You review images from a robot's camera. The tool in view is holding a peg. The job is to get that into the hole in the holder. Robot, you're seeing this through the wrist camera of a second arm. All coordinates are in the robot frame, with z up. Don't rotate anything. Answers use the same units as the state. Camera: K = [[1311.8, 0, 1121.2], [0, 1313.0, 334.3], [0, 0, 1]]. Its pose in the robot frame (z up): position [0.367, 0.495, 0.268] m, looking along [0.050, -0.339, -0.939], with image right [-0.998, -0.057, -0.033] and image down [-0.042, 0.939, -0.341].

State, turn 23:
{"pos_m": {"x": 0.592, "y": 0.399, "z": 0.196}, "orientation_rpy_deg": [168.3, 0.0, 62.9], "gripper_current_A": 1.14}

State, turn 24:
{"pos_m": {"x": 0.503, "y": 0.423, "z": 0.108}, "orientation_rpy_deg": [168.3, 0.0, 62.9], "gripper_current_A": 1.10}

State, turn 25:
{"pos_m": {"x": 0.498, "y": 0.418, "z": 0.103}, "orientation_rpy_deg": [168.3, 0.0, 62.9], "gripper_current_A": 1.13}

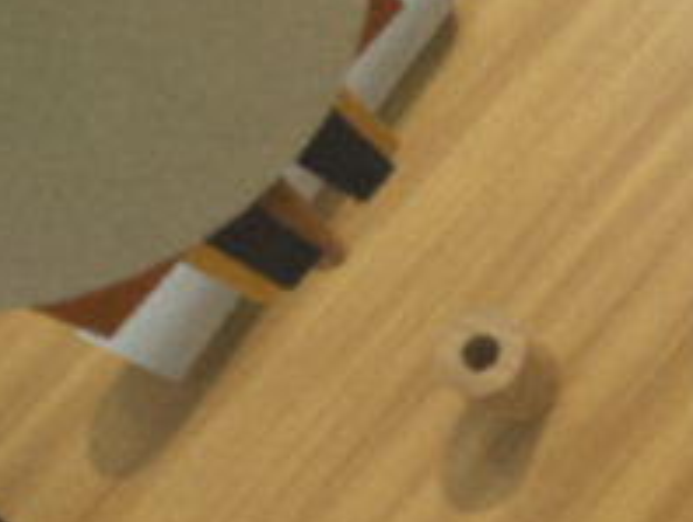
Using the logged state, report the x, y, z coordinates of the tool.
{"x": 0.498, "y": 0.418, "z": 0.103}

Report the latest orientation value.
[168.3, 0.0, 62.9]
